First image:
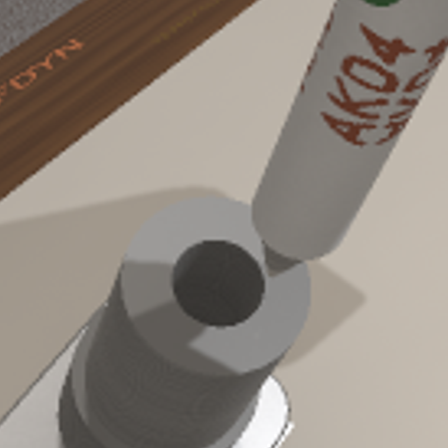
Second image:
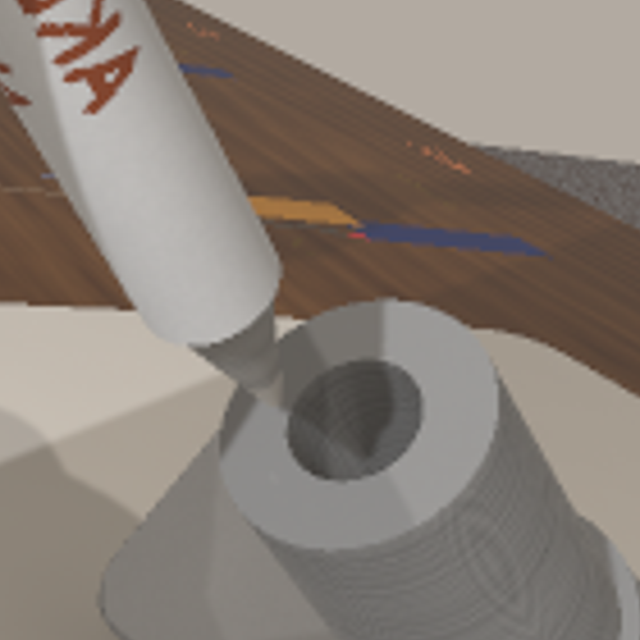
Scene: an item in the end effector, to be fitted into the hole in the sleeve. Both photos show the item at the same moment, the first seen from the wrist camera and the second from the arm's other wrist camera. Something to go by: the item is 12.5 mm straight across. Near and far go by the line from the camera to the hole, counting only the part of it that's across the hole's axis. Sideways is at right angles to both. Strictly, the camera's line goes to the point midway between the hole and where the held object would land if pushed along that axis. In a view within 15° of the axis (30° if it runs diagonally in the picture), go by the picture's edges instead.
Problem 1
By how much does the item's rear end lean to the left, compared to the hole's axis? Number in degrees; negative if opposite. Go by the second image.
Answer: -3

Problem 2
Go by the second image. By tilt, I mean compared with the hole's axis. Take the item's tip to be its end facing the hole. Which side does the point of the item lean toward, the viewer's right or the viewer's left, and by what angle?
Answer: The viewer's left, 3°

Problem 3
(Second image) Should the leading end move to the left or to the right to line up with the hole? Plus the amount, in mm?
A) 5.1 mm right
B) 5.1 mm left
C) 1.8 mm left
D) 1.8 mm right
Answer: A

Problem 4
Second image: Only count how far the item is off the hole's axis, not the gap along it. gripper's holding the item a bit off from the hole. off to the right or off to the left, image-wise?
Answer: to the left

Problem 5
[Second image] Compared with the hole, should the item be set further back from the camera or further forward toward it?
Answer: Further back

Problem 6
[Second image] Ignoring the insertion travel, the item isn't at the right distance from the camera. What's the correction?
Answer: Move it farther from the camera.

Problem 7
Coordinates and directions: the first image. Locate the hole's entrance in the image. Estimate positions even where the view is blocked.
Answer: (218, 282)

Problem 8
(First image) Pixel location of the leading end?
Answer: (271, 273)

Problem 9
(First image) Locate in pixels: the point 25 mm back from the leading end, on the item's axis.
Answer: (317, 179)

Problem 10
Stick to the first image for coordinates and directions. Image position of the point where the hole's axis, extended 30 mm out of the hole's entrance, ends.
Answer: (270, 186)

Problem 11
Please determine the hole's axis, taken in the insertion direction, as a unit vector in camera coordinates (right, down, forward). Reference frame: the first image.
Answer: [-0.36, 0.49, 0.79]

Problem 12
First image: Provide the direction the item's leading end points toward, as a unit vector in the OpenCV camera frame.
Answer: [-0.33, 0.54, 0.78]

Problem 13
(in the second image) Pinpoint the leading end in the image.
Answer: (275, 401)

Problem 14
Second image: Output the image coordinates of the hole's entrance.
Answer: (353, 418)

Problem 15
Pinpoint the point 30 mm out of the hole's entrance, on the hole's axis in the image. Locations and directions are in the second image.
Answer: (222, 217)

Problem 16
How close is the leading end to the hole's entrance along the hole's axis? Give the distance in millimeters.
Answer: 10.7 mm

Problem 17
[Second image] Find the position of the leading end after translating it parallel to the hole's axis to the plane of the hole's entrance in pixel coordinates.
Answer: (320, 468)

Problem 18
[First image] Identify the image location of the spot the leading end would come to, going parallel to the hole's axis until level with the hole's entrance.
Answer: (253, 303)

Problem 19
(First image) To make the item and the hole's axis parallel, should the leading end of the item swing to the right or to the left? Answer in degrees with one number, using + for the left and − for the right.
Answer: 3

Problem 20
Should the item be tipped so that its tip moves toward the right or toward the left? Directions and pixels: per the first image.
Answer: Its tip should move toward the left.

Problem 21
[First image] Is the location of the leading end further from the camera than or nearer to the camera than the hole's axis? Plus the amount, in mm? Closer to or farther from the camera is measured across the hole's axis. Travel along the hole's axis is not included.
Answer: 0.2 mm nearer
